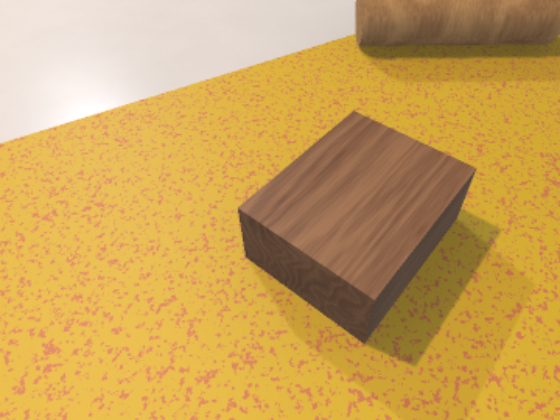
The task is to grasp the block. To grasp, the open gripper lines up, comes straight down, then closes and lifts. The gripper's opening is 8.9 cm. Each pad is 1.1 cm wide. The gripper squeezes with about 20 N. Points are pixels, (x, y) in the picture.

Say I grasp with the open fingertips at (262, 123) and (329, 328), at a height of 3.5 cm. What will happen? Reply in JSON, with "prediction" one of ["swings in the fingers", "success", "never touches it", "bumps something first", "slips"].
{"prediction": "never touches it"}
